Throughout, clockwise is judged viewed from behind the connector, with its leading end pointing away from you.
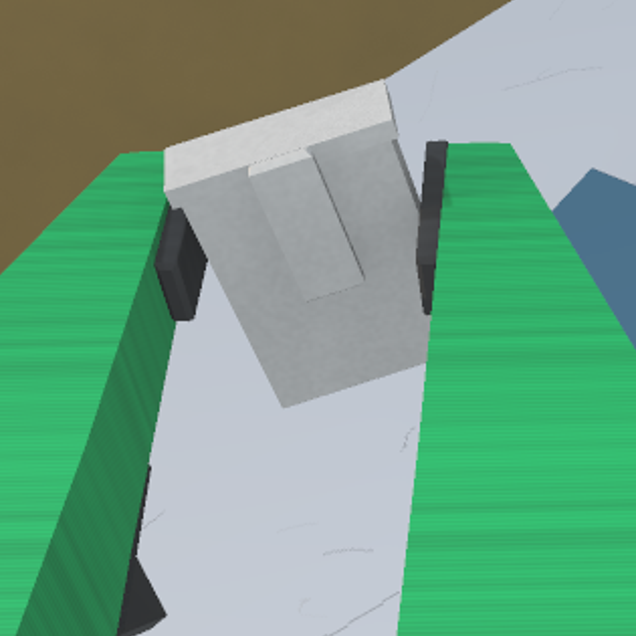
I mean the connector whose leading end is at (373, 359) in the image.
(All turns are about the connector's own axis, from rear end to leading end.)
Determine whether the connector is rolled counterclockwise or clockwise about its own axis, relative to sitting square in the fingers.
Counterclockwise
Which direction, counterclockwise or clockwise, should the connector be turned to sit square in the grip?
Clockwise
